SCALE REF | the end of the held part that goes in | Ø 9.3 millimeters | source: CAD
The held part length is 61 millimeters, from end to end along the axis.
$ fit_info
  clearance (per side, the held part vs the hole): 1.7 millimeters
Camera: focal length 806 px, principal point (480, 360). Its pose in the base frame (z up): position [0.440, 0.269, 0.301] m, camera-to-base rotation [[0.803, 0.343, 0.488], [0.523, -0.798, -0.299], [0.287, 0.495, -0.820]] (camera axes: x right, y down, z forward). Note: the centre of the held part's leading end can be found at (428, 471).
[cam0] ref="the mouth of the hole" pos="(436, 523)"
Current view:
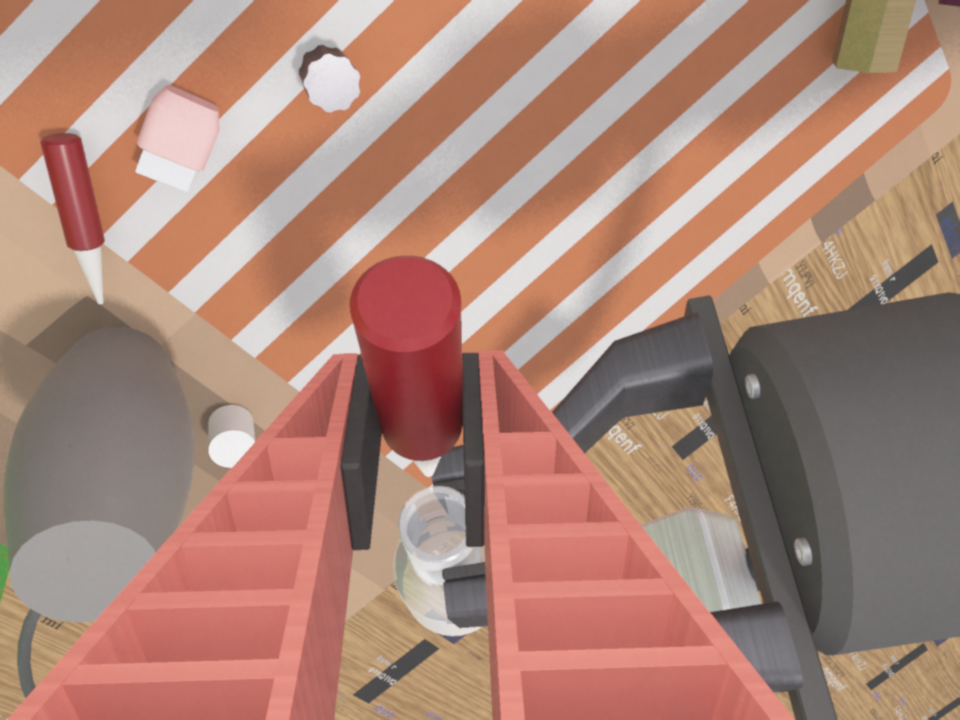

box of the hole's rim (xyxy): [405, 492, 468, 554]
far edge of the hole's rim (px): (428, 493)
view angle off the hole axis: 15°
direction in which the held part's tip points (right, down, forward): [-0.01, 0.44, 0.90]
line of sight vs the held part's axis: 18°
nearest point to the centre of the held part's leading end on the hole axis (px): (427, 491)
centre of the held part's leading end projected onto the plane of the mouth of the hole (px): (437, 505)
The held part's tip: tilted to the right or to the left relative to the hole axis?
left
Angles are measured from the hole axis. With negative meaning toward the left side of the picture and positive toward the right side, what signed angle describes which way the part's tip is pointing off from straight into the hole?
-2°
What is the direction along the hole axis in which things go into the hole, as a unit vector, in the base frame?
[0.61, -0.60, -0.51]
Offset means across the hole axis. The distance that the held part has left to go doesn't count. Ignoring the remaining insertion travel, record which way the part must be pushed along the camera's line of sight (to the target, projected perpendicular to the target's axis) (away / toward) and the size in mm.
Toward, 3.5 mm
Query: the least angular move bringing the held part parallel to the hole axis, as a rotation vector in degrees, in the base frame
[0, -1, 2]
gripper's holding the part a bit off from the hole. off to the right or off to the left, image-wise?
to the right
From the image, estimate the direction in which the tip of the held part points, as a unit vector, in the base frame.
[0.58, -0.63, -0.52]
